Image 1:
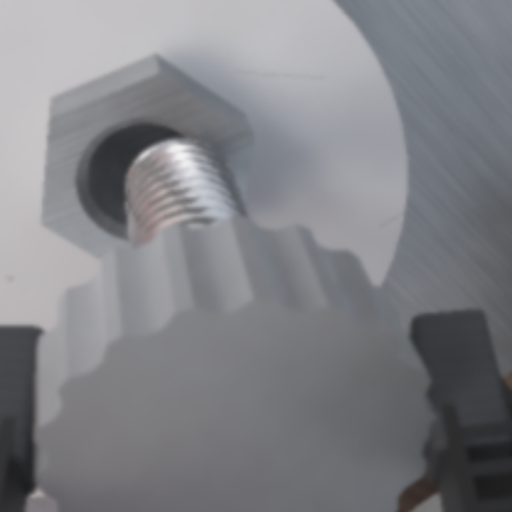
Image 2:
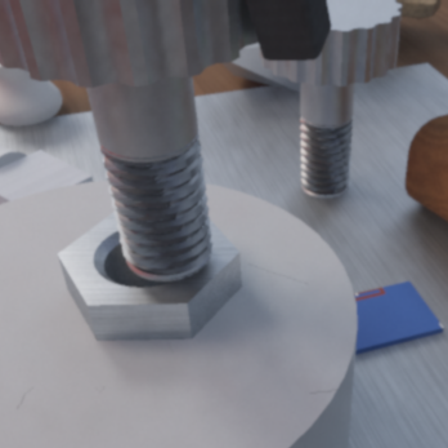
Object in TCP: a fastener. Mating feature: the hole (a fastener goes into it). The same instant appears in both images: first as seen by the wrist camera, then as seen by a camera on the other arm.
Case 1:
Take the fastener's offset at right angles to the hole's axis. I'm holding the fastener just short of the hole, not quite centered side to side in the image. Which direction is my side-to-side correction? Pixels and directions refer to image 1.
Leftward.
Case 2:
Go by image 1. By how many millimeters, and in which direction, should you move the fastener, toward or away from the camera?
1.2 mm toward the camera
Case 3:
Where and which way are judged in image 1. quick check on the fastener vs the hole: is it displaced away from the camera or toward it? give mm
away from the camera, 1.2 mm
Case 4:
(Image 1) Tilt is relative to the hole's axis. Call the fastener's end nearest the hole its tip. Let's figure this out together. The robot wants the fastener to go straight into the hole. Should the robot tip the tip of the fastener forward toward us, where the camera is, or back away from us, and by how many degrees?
Back away from us, 2 degrees.
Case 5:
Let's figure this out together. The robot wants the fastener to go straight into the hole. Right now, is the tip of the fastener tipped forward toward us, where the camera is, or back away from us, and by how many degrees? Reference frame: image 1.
Forward toward us, 2 degrees.
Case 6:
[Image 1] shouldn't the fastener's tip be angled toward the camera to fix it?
no
